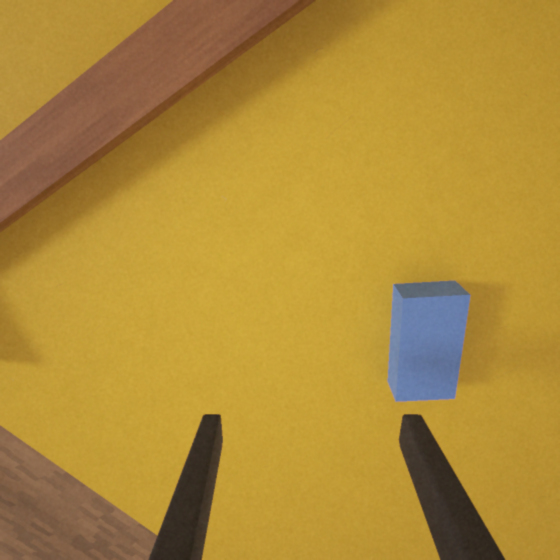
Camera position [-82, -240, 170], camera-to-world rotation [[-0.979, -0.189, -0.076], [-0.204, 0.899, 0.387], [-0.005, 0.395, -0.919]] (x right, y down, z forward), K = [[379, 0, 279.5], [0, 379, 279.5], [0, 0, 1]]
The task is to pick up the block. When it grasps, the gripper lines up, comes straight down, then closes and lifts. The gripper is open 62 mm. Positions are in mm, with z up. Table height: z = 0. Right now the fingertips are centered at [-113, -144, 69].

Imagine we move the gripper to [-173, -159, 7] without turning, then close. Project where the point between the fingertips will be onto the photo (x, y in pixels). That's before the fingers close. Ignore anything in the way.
[427, 331]

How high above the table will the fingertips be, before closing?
7 mm

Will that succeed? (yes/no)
yes

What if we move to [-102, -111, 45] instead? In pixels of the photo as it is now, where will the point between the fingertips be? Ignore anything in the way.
[265, 438]
